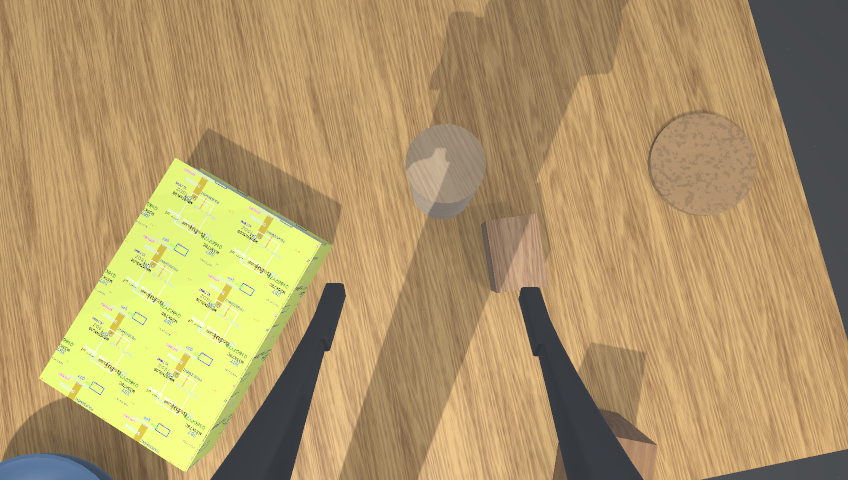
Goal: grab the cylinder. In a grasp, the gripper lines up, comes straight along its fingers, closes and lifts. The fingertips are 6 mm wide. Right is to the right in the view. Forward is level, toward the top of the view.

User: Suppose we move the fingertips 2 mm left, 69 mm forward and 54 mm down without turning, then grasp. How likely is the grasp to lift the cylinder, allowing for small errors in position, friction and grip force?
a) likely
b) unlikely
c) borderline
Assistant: b
